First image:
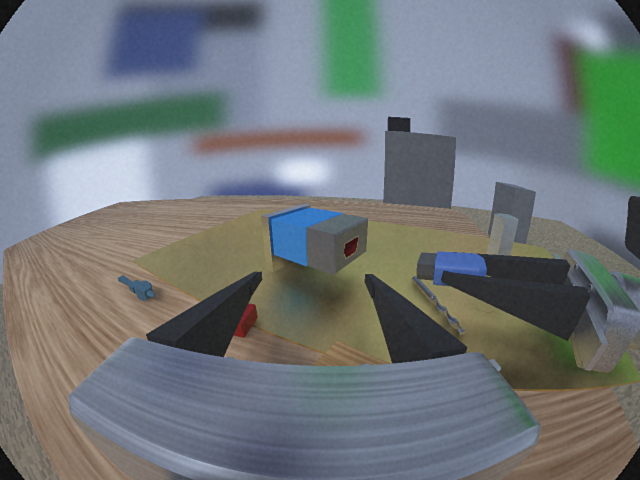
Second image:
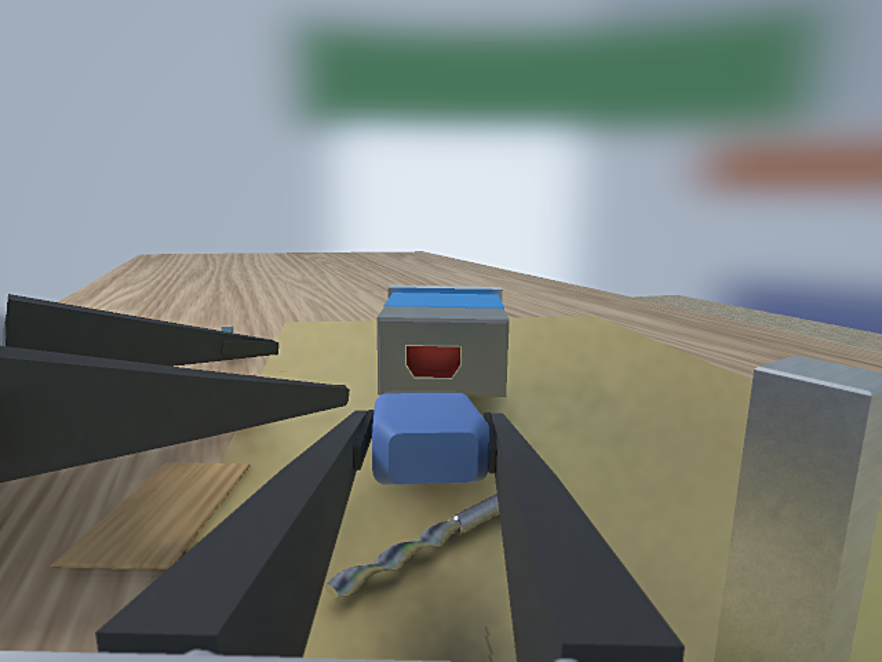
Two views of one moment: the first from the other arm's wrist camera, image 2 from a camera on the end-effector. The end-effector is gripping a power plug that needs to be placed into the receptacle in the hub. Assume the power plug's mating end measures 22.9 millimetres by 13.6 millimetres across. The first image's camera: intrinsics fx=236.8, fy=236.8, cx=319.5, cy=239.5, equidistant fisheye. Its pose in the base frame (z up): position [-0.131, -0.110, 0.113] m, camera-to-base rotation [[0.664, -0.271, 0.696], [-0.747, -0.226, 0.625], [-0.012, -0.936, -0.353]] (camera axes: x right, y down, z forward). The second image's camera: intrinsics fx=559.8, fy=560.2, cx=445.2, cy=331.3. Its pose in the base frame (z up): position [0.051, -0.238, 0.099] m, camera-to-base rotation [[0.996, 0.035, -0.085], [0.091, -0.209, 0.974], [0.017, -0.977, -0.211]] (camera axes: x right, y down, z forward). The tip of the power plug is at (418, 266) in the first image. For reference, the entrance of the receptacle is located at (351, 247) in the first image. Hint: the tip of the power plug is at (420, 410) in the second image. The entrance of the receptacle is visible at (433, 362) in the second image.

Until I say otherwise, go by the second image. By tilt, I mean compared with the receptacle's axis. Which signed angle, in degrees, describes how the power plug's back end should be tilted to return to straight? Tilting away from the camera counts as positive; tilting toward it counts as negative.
+8.3°

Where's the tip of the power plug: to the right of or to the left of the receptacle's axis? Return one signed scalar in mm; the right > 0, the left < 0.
-2.2

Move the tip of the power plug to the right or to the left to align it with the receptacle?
right

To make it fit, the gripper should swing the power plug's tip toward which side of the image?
Right

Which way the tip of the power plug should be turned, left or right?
It should be turned to the right.
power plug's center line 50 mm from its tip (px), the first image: (483, 270)
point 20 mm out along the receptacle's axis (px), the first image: (372, 253)
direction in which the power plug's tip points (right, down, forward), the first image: [-0.86, -0.05, 0.52]
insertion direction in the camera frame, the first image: [-0.80, -0.20, 0.57]
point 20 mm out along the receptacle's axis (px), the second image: (431, 375)
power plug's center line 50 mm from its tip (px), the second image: (433, 457)
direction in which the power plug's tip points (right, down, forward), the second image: [-0.11, -0.08, 0.99]
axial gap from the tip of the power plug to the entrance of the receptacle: 60.8 mm
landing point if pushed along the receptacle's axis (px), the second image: (428, 361)
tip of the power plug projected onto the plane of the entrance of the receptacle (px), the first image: (349, 248)

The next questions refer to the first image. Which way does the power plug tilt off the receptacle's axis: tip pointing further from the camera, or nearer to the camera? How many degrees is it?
nearer, 3.1 degrees

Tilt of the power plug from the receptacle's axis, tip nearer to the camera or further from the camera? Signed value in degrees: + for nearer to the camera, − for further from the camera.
3.1
